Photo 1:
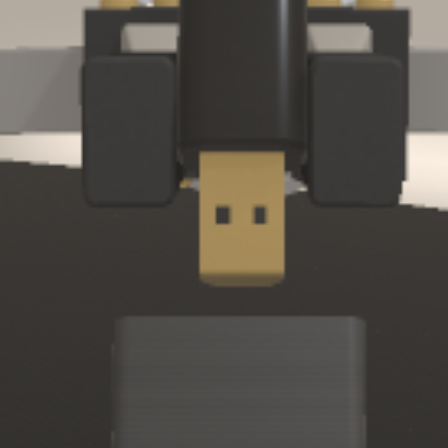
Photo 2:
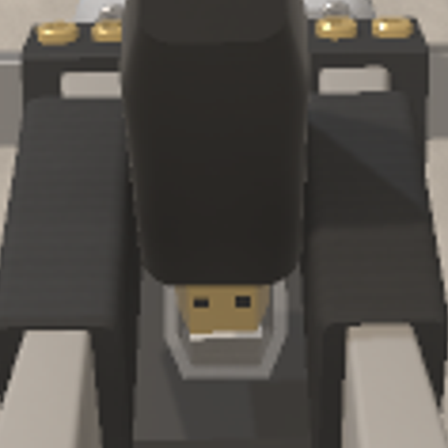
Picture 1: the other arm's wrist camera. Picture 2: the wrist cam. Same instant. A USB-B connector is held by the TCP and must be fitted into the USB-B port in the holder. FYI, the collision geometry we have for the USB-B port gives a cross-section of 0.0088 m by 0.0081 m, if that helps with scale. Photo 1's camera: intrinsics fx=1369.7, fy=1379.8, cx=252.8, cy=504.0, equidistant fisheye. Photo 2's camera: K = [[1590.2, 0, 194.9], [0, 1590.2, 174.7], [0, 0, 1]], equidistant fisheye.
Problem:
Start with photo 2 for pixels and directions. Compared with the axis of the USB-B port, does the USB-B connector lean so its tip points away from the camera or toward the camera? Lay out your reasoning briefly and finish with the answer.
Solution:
If it were straight, the USB-B connector would be seen about 21° from end-on
It's seen about 29° from end-on
Its rear end leans 29 - 21 = 8° away from the camera, so its tip points toward the camera
So: Toward
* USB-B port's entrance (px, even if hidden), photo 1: [239, 345]
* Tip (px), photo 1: [241, 281]
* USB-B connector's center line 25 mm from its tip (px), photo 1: [242, 34]
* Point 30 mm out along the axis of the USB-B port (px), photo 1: [240, 59]
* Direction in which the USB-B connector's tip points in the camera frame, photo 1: [0.00, 1.00, 0.00]
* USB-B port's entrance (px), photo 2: [225, 324]
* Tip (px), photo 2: [222, 296]
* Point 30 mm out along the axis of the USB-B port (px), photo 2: [221, 180]
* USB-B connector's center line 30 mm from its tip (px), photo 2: [216, 91]
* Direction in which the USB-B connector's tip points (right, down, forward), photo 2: [0.03, 0.55, 0.84]
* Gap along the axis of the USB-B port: 6.4 mm
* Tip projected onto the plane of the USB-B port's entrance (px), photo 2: [223, 322]
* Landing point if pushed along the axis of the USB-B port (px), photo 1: [241, 345]

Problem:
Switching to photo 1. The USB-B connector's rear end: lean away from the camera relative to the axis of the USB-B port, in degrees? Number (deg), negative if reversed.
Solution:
-7

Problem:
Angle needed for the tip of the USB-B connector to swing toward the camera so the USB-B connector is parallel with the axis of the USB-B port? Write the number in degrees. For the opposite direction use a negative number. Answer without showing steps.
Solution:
+7
